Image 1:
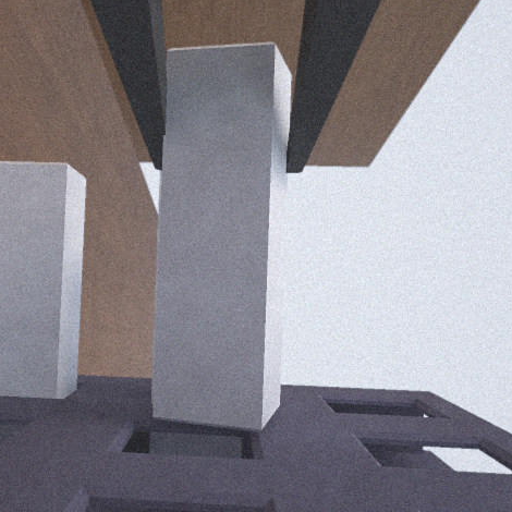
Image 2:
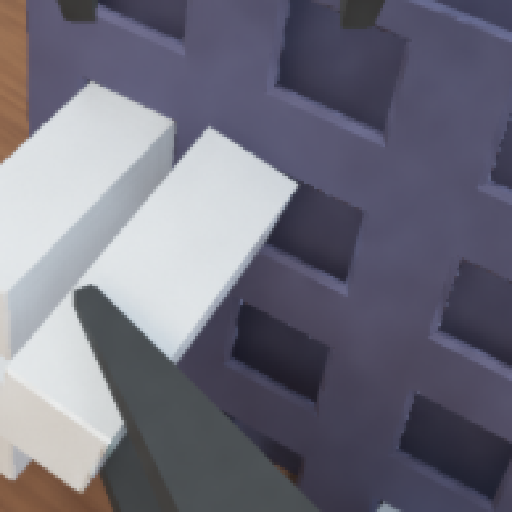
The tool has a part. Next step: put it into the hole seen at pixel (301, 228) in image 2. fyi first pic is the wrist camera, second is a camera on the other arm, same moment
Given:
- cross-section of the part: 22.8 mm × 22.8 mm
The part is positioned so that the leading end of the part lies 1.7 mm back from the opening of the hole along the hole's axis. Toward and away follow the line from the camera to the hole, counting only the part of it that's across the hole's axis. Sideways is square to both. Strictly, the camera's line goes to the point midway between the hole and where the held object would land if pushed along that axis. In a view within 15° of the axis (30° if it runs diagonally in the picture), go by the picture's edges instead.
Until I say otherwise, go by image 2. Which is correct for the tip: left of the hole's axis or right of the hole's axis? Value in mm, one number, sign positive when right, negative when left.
-17
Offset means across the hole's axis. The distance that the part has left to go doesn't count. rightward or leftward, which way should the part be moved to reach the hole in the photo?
rightward
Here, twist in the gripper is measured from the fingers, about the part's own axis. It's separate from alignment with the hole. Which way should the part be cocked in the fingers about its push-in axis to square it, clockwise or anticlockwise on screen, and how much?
anticlockwise, 14°
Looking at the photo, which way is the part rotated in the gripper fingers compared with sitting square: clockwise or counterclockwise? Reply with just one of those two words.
clockwise
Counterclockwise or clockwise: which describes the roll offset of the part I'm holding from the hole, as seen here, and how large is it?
Clockwise, 14°.
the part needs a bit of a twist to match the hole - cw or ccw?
ccw
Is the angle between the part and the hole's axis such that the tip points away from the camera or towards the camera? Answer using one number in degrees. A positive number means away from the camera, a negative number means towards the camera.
1
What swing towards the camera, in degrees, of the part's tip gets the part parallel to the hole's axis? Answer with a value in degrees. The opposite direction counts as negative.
1
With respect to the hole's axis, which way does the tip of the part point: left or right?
Left
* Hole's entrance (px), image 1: (188, 437)
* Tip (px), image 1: (219, 413)
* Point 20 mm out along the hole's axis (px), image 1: (192, 333)
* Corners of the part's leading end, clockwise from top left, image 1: (156, 419), (186, 398), (276, 408), (258, 432)
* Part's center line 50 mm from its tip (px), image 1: (227, 185)
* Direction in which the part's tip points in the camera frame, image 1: [-0.04, 1.00, -0.02]
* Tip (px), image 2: (238, 184)
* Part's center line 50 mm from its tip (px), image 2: (121, 334)
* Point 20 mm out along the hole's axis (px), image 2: (256, 285)
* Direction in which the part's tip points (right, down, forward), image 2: [0.52, -0.58, 0.62]
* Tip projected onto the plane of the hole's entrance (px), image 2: (242, 180)
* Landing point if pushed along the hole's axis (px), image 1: (219, 421)
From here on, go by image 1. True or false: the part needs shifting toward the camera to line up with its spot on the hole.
True
